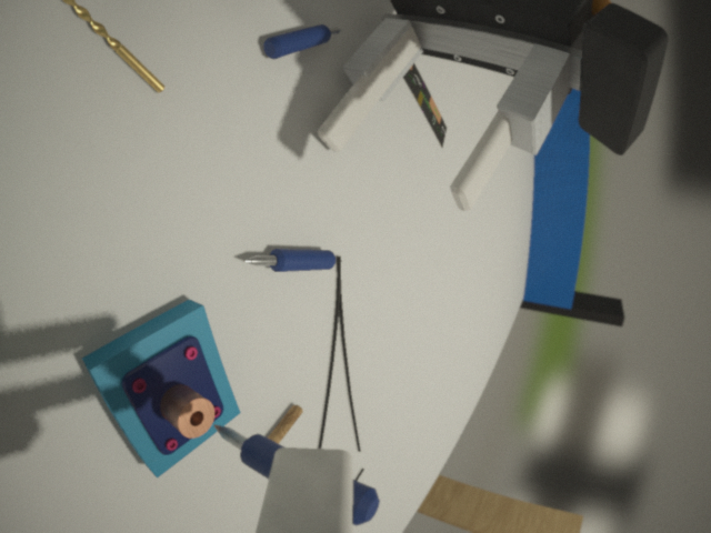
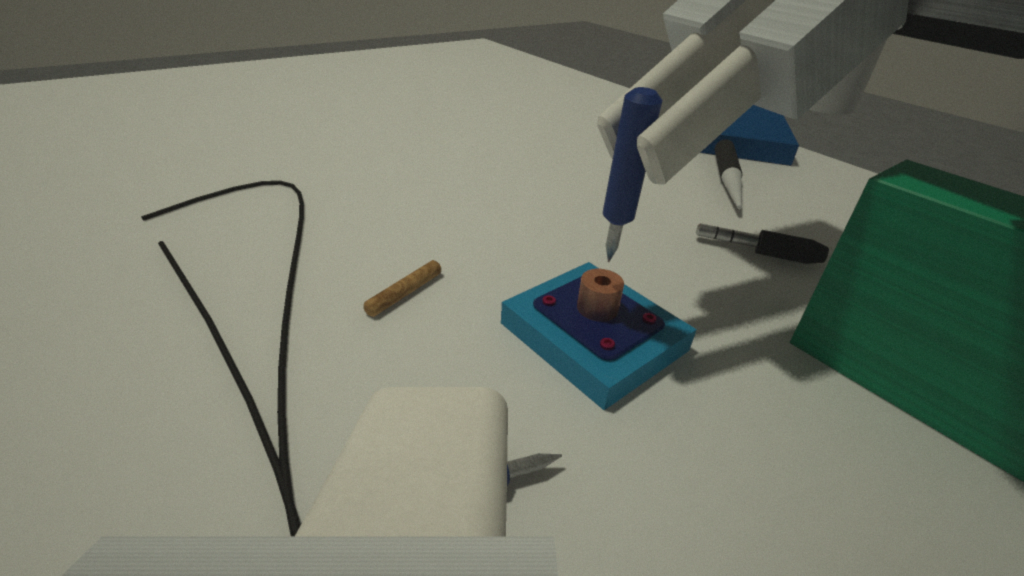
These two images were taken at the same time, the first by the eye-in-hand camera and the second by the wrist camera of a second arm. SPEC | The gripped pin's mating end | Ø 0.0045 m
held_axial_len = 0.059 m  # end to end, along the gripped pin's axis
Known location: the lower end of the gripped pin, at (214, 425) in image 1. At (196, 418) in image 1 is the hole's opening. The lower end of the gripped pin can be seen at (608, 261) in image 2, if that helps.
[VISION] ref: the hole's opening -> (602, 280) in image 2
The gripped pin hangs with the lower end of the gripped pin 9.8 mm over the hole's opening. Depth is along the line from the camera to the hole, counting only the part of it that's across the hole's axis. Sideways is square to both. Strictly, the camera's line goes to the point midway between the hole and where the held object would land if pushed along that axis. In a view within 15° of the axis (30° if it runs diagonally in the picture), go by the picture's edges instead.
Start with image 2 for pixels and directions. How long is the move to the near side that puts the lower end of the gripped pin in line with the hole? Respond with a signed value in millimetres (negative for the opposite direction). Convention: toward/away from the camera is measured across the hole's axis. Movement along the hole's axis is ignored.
-2.2

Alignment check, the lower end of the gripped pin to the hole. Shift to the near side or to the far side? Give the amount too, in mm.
2.2 mm to the far side

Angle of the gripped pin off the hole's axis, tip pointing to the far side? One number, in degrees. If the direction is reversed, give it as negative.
3

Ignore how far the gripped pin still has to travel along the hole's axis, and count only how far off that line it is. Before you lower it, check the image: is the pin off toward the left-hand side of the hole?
No

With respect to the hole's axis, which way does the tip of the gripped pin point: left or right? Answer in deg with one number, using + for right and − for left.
-1

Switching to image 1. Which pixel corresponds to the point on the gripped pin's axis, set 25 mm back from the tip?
(268, 458)

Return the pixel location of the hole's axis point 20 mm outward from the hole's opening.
(232, 445)

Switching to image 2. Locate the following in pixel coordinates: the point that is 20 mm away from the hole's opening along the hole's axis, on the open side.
(611, 232)

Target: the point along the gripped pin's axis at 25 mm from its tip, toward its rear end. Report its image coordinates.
(622, 198)

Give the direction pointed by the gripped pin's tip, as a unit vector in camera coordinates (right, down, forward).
[-0.06, 0.78, 0.62]

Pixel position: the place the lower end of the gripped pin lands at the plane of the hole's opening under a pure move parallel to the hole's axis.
(604, 284)

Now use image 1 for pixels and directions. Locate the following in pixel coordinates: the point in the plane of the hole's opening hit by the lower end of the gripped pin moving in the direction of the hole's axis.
(197, 412)
